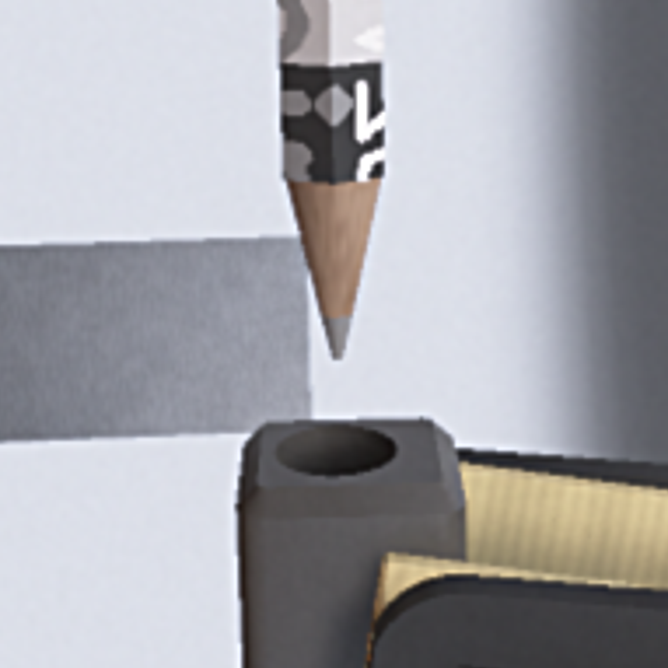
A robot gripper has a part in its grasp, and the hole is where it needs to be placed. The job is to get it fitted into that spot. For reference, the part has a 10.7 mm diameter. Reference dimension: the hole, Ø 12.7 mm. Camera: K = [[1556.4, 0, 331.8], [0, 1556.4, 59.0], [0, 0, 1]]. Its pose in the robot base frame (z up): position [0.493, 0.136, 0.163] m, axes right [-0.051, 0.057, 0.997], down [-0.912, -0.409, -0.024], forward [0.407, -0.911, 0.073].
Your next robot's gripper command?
Move the part 13 mm farther from the camera. Then slide it straight in.
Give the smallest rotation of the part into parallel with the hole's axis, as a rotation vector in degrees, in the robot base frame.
[0, 0, 1]
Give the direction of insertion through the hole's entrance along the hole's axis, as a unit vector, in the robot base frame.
[-0.83, -0.55, 0.02]
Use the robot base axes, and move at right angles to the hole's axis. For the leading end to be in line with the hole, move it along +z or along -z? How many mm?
1 mm +z
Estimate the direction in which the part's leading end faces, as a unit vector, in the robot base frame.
[-0.85, -0.53, 0.01]
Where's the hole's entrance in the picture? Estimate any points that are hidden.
[336, 450]
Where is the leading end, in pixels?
[337, 358]
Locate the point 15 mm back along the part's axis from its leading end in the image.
[334, 200]
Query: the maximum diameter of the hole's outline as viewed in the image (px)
123
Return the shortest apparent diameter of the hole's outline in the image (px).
51
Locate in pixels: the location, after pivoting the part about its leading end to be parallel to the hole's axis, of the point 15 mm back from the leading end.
[333, 201]
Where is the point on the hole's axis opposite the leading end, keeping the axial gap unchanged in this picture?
[332, 311]
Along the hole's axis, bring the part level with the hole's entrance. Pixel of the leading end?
[341, 508]
